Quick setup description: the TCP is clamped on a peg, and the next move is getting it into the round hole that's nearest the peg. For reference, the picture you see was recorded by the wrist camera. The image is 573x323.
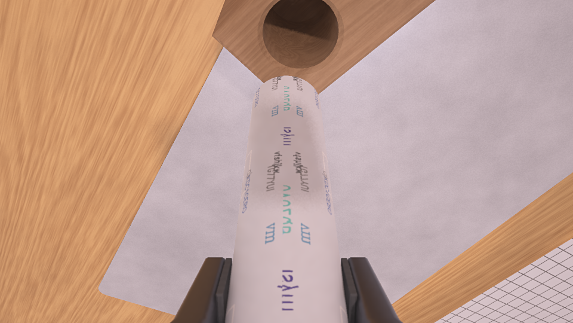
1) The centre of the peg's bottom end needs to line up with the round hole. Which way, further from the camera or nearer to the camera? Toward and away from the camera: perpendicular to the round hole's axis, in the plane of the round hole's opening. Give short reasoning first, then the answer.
Tip at [286, 103], round hole at [300, 35]
Gap along the axis ≈ 25.2 mm
Pushed straight in, it lands at [286, 73]
Its miss has a component of 37.9 px further from the camera
Scale that way ≈ 2.24 px/mm
Offset = 37.9 / 2.24 = 16.9 mm
Answer: nearer

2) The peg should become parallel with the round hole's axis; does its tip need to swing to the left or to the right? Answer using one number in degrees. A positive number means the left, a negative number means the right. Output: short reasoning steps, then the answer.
Tip at [286, 103]
50 mm back along its center line: [286, 193]
If it were straight, that would be at [286, 193]
The difference has a component of 0.1 px to the right
At about 3.45 px/mm, that's 0.1 / 3.45 = 0.0 mm
Its back end leans asin(0.0 / 50) = 0° that way
Answer: 0

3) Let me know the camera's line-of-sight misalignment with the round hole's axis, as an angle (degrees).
22
